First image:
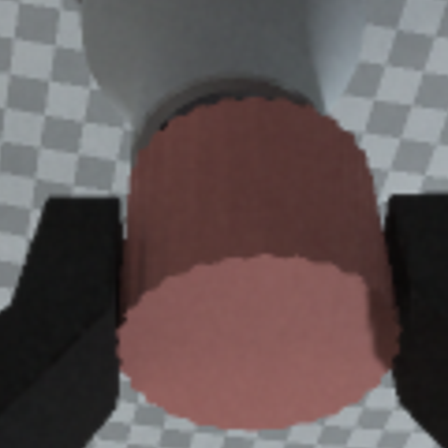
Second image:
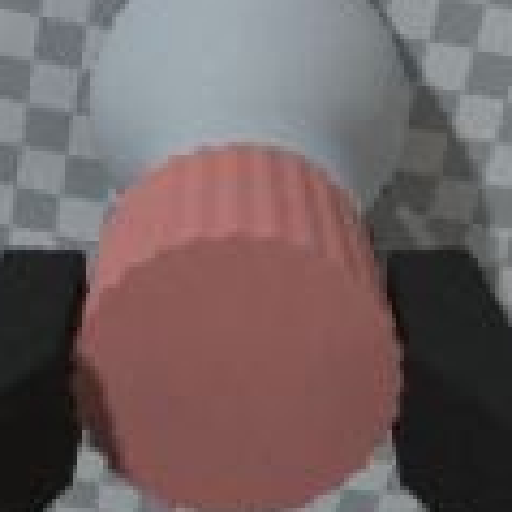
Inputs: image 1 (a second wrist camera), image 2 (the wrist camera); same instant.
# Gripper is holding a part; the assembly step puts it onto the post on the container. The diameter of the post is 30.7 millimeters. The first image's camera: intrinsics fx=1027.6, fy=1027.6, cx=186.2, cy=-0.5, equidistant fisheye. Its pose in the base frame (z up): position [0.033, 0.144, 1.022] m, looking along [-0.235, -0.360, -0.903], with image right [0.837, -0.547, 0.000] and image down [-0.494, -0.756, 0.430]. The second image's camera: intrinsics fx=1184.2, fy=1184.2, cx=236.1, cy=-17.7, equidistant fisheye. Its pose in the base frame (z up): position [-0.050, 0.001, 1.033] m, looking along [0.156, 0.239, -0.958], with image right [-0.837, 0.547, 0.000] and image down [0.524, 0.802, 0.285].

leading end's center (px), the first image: (250, 193)
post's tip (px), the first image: (232, 163)
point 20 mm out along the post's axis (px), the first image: (238, 247)
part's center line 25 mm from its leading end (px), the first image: (257, 326)
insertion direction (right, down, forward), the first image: [0.00, -0.43, 0.90]
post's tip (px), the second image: (251, 244)
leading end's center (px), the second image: (234, 272)
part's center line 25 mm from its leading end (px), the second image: (237, 366)
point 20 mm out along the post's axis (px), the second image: (253, 326)
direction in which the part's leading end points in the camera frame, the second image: [-0.01, -0.18, 0.98]
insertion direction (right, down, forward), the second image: [0.00, -0.29, 0.96]
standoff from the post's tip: 7.6 mm
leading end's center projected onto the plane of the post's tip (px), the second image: (234, 244)
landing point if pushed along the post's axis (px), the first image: (248, 163)

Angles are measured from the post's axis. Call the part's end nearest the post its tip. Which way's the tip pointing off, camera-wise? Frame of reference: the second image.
Away from the camera.

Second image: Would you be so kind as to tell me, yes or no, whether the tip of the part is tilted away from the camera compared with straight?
Yes
